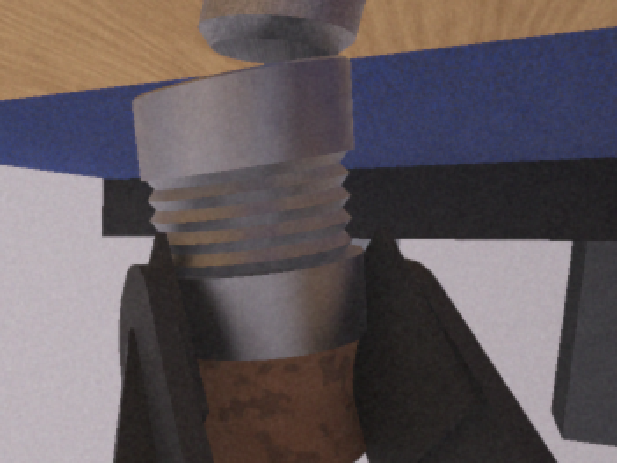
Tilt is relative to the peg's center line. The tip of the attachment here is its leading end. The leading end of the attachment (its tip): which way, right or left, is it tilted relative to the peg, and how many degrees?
Left, 17°
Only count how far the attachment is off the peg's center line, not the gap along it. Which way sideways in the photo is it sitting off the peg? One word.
left
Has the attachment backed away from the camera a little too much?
No
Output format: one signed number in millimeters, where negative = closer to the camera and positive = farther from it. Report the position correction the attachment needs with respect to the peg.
1
